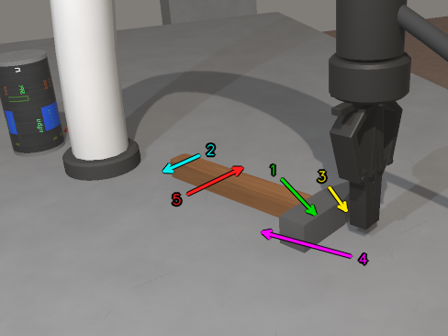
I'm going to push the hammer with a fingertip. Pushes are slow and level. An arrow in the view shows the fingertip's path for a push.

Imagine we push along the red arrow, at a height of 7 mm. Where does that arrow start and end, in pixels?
From (187, 194) to (241, 168)

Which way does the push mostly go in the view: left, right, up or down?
right

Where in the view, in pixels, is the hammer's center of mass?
(311, 211)

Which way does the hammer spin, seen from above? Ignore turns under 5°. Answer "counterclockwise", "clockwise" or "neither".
clockwise
